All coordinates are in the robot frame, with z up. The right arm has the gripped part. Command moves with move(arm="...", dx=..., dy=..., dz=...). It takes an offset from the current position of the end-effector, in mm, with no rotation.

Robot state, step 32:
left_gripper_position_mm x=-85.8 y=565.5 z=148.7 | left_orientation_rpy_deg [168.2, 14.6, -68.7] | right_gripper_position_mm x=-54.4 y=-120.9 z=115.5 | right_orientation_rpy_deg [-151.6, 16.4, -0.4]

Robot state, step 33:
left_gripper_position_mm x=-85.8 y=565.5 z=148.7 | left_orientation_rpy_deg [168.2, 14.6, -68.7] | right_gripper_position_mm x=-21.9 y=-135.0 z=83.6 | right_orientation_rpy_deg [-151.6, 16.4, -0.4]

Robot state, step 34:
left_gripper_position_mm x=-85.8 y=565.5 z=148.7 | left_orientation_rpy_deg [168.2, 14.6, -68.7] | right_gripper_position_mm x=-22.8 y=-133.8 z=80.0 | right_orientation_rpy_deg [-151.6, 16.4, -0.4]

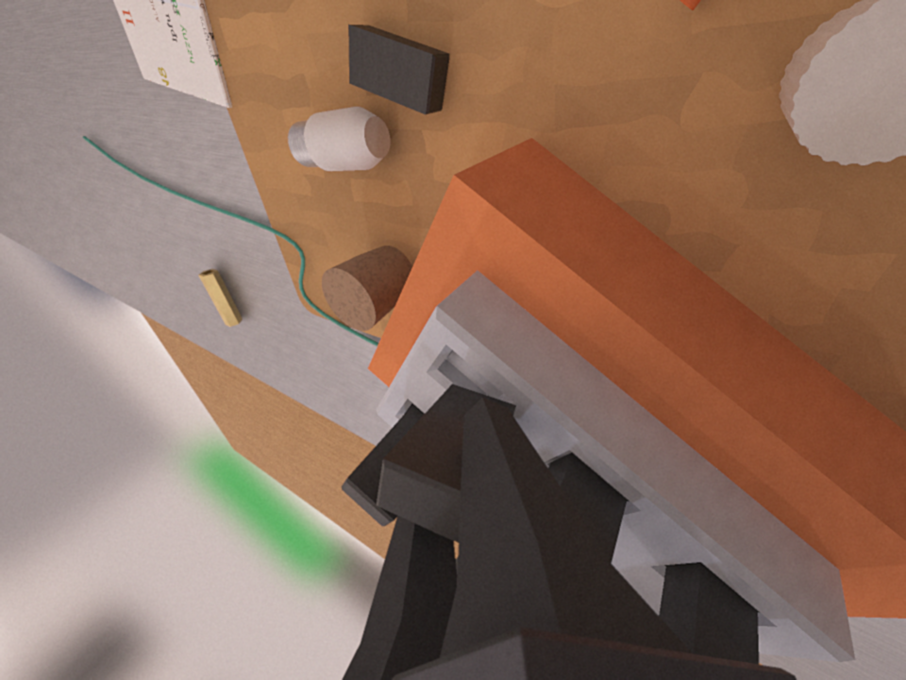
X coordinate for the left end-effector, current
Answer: -85.8
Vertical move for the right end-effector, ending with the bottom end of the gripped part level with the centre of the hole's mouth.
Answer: move(arm="right", dx=0.0, dy=0.0, dz=-2.6)
